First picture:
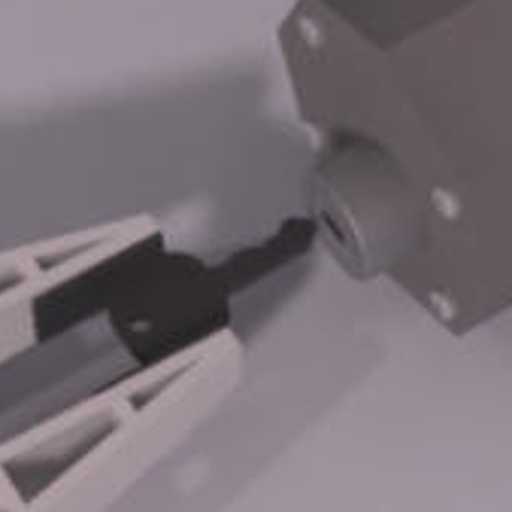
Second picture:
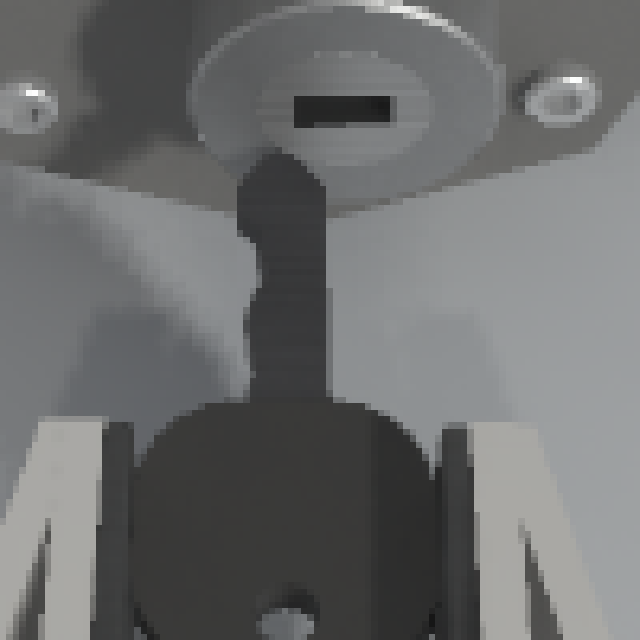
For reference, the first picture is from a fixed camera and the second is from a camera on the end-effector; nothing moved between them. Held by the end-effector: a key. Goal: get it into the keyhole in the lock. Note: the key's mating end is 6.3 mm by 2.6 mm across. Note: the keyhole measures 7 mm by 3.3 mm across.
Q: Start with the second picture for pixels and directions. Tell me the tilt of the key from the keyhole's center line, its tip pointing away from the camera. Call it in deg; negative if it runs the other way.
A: -0.4
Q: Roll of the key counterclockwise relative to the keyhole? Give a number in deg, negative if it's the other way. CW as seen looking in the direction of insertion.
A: -1.7
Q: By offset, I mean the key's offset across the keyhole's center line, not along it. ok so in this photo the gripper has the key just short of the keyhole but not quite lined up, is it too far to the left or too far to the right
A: too far to the left
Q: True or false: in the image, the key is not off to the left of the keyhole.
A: False
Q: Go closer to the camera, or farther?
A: Closer.
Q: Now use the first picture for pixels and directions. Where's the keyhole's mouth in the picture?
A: (333, 227)
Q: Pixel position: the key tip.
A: (313, 225)
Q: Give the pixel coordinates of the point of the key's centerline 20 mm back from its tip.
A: (219, 280)
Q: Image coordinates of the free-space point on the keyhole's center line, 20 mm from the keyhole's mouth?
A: (237, 281)
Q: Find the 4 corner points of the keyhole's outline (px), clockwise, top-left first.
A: (322, 208), (344, 236), (344, 246), (322, 218)
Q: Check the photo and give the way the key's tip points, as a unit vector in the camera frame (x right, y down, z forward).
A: [0.83, -0.45, 0.32]
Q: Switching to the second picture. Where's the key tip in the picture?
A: (279, 164)
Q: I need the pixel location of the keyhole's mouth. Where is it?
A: (344, 110)
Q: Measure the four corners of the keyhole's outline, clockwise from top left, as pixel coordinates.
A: (294, 96), (395, 94), (394, 125), (295, 126)
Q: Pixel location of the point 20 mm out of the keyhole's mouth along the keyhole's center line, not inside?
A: (348, 347)
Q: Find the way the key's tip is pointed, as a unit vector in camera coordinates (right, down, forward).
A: [0.02, -0.82, 0.58]
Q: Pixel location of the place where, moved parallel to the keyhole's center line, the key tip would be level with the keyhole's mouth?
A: (279, 152)
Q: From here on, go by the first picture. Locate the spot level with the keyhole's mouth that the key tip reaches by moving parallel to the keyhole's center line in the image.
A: (319, 222)
